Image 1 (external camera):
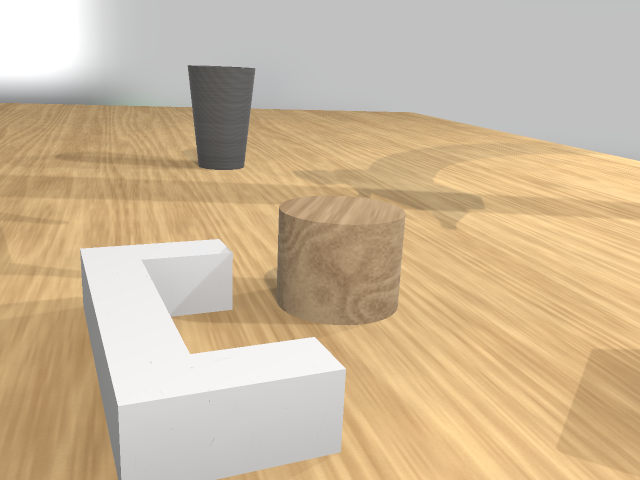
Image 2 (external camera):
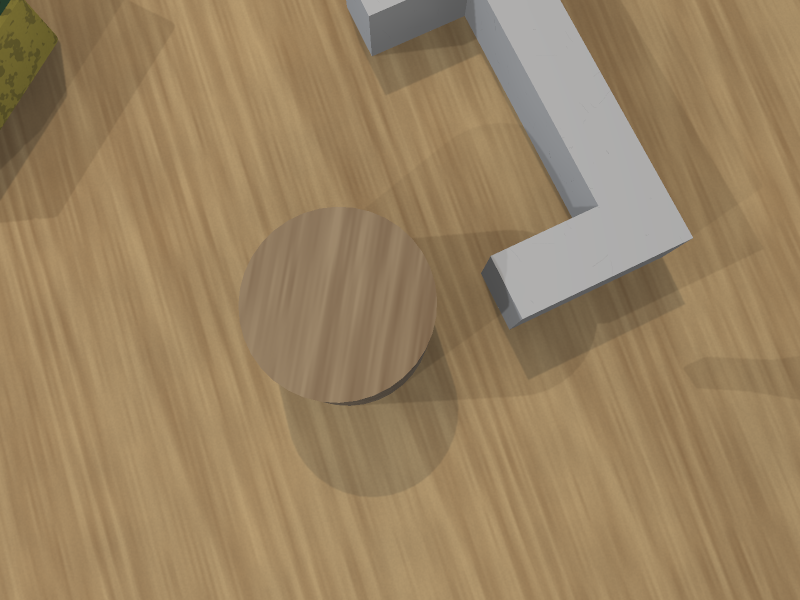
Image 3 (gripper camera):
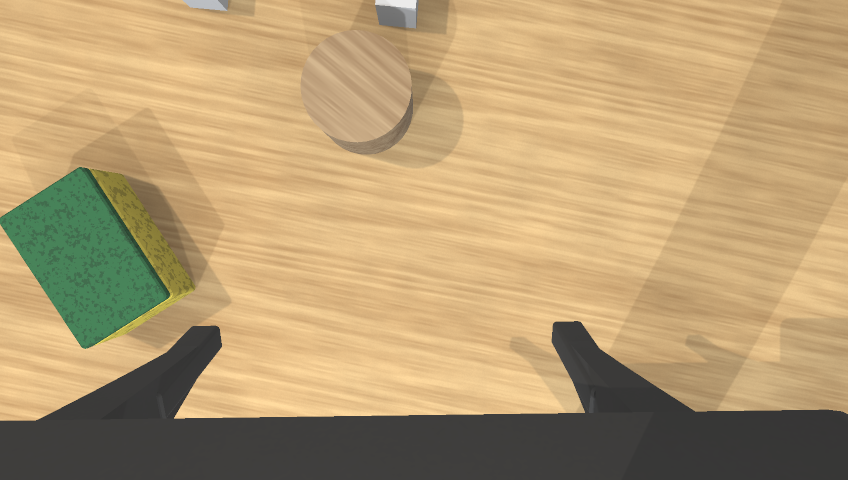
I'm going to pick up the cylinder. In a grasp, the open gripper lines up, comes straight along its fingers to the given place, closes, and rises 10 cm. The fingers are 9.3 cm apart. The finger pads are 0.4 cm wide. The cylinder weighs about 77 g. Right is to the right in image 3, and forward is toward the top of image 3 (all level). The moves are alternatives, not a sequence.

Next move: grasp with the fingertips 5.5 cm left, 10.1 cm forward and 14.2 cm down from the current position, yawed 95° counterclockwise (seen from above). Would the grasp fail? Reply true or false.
true

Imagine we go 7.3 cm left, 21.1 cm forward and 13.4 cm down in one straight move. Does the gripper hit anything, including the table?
No.

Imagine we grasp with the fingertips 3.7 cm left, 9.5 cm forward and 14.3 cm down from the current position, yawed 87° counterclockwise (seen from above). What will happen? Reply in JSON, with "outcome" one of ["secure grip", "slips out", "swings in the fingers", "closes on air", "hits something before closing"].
{"outcome": "secure grip"}

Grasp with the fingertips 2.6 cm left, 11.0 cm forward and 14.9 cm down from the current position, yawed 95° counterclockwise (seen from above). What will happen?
It's held firmly, and lifts cleanly.

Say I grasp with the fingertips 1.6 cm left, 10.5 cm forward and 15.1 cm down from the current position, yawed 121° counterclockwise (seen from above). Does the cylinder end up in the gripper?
Yes

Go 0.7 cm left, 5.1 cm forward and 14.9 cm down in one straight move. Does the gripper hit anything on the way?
No

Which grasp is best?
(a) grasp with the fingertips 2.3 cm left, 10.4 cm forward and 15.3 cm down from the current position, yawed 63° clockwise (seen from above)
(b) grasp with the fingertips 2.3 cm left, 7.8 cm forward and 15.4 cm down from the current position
(a)

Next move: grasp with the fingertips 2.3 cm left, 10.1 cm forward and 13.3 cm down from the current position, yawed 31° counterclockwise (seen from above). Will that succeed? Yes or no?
Yes

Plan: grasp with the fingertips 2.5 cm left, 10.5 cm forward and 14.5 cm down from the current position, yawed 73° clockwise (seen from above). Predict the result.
It's held firmly, and lifts cleanly.
